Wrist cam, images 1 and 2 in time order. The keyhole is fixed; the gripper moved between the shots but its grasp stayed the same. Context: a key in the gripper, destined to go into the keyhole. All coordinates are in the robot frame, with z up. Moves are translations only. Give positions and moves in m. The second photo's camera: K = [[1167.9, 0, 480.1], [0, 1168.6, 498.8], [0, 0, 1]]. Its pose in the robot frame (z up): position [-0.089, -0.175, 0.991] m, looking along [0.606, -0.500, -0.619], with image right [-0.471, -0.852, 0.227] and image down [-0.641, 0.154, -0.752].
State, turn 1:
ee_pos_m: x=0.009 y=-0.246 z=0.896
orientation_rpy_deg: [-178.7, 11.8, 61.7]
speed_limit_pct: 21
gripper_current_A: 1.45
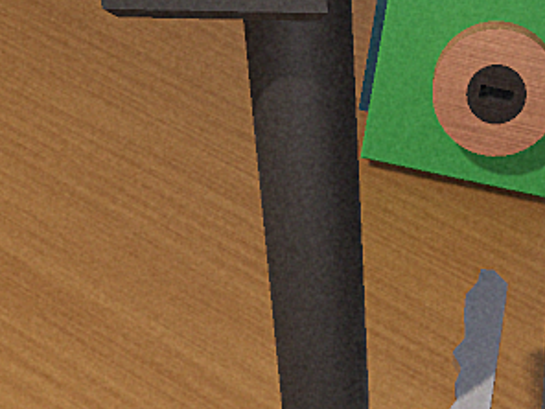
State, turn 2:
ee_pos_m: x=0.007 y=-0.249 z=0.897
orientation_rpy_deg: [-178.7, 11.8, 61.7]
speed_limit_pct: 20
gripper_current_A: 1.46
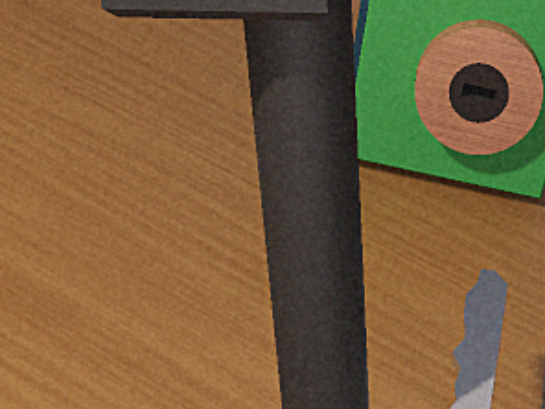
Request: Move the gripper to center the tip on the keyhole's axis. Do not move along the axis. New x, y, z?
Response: x=0.007 y=-0.249 z=0.892
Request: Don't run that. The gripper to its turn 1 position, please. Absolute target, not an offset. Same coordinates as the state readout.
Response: x=0.009 y=-0.246 z=0.896
